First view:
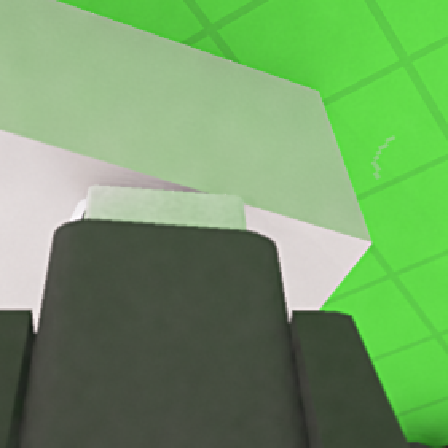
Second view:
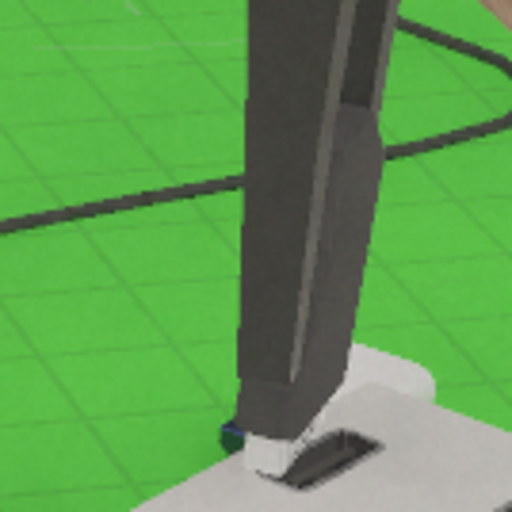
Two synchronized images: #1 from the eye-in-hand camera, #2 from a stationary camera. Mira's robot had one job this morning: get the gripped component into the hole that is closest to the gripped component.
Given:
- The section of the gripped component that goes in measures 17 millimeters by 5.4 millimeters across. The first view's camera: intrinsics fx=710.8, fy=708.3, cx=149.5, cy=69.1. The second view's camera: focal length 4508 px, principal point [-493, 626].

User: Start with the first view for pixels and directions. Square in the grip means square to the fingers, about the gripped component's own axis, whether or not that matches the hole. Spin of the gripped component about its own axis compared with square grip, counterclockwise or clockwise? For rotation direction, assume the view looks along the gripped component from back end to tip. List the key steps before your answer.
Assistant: Across its tip, its midline runs from [87, 200] to [240, 211]
Square in the fingers, that would run from [87, 204] to [241, 207]
So it's rolled about 5° clockwise
Answer: Clockwise
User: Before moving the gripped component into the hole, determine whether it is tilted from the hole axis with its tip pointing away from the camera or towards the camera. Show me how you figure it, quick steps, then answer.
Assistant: If it were straight, the gripped component would be seen about 44° from end-on
It's seen about 47° from end-on
Its back end leans 47 - 44 = 3° away from the camera, so its tip points towards the camera
Answer: Towards
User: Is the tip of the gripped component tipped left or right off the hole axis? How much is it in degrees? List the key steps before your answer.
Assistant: Tip at [164, 206]
20 mm back along its center line: [163, 374]
If it were straight, that would be at [167, 366]
The difference has a component of 4.3 px left
At about 11.42 px/mm, that's 4.3 / 11.42 = 0.4 mm
Its back end leans asin(0.4 / 20) = 1° that way, so its tip points right
Answer: 1° right
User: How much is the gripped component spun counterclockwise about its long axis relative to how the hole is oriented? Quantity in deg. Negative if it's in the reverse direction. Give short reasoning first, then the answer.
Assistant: Across its tip, its midline runs from [87, 200] to [240, 211]
Matched to the hole, that would run from [91, 185] to [233, 226]
So it's rolled about 17° counterclockwise
Answer: 17
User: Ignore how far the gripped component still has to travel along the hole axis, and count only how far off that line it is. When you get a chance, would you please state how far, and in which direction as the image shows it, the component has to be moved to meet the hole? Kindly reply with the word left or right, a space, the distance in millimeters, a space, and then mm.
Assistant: left 1.3 mm
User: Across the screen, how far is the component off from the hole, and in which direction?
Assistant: 1.3 mm to the right
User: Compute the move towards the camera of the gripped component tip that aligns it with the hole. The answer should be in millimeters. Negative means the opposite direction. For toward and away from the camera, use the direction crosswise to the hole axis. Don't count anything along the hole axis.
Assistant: -5.6
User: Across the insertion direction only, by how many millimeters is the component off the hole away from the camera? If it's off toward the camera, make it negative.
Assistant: -5.6 mm
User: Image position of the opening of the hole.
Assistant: [152, 239]
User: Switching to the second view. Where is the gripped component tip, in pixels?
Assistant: [281, 445]
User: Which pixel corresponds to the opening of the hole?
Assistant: [322, 460]
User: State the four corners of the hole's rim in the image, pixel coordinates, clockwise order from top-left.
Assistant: [262, 474], [342, 430], [381, 445], [301, 490]
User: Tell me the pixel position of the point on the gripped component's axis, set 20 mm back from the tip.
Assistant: [305, 307]
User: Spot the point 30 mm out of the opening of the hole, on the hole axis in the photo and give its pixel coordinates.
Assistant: [346, 246]
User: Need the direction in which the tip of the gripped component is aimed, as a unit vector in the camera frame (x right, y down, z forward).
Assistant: [-0.06, 0.85, 0.52]
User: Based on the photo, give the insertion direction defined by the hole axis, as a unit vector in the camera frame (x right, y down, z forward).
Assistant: [-0.01, 0.87, 0.49]
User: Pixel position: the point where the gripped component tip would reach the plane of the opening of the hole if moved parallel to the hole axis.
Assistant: [281, 448]
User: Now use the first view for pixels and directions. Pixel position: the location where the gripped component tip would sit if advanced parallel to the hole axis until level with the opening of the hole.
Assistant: [164, 203]
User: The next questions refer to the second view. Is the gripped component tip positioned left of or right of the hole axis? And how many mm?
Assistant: 5.3 mm left
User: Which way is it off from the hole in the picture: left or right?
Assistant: Left
